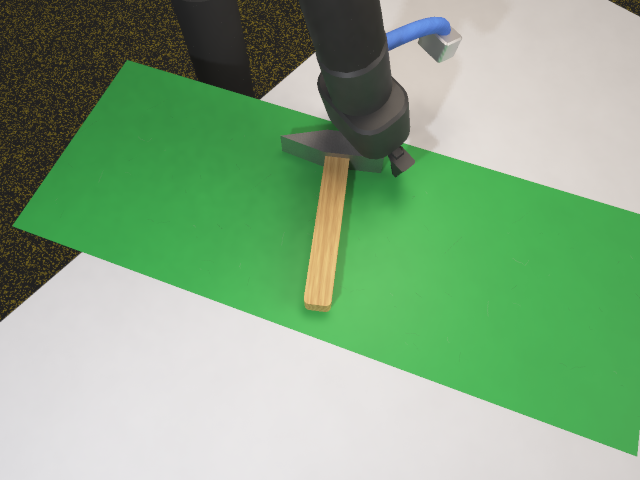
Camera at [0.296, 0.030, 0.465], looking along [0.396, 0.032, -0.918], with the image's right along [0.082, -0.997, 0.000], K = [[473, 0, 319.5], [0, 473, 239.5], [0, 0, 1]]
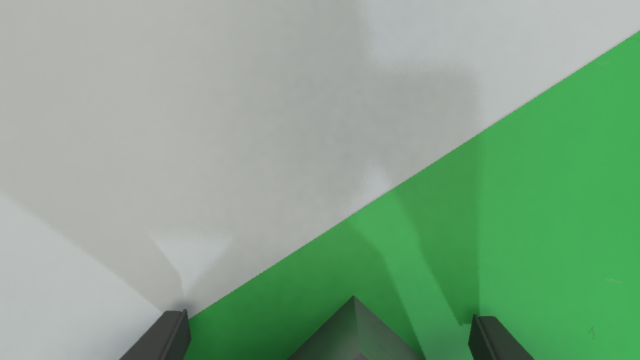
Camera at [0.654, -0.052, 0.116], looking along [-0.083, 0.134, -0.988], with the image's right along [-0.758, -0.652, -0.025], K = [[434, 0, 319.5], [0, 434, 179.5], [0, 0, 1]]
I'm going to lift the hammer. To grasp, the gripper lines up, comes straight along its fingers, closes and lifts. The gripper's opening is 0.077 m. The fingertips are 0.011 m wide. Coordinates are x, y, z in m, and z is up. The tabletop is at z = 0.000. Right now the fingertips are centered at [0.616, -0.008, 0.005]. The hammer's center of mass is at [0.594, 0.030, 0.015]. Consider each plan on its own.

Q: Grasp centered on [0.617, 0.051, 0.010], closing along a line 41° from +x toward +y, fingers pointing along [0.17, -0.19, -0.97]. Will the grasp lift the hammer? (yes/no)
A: no

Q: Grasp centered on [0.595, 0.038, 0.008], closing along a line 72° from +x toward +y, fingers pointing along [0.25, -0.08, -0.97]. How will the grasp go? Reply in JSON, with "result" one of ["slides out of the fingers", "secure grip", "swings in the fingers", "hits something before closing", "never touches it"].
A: {"result": "hits something before closing"}
